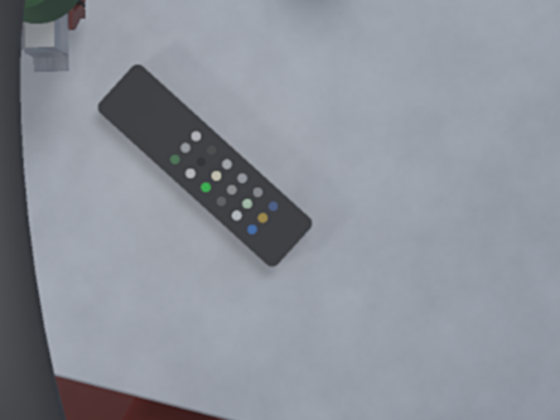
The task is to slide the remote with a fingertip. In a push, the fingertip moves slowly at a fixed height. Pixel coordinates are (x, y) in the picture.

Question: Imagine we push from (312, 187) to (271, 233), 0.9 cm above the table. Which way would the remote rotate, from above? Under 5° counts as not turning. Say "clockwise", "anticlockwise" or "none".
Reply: clockwise
